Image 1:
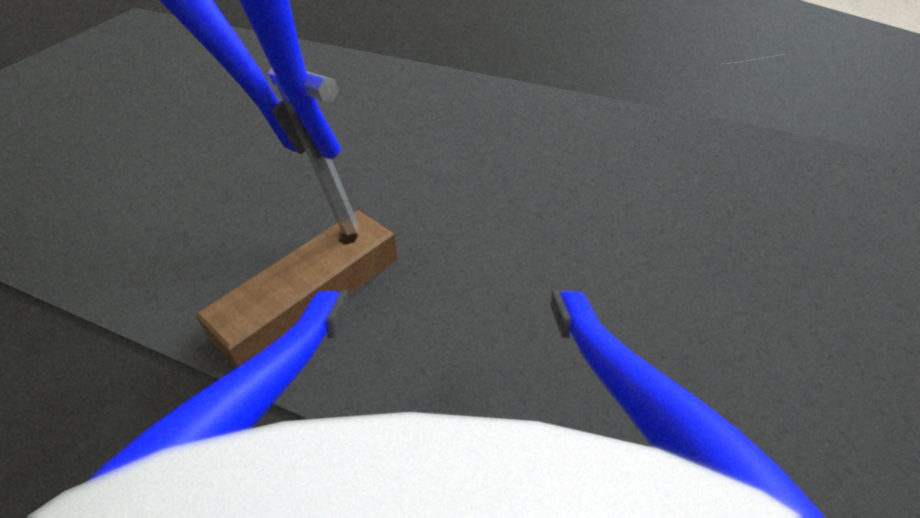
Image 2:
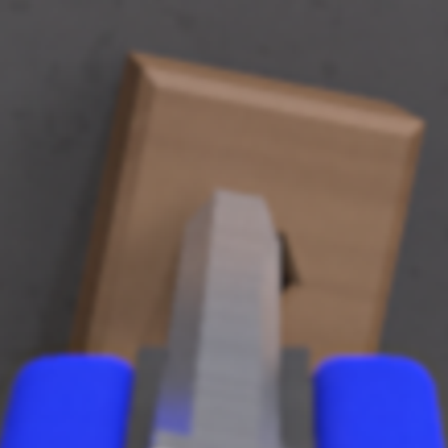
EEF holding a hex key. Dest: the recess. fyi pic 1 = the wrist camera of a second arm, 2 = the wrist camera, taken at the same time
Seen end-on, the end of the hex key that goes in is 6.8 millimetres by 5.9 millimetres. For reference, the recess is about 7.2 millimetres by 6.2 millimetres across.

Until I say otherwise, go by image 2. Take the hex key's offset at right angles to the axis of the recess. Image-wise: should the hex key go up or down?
Down
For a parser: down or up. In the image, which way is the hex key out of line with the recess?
up
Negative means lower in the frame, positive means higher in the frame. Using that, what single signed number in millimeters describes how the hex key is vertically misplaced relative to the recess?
+3 mm
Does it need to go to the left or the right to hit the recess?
right
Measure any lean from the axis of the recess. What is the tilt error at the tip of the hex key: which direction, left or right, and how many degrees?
Right, 8°
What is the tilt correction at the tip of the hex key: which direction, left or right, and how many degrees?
Left, 8°
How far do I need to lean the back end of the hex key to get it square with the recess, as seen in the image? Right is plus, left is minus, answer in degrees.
8°
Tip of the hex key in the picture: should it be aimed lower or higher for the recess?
lower
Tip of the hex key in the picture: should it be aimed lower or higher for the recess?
lower
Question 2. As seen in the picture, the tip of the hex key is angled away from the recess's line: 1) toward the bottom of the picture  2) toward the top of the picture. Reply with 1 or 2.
2
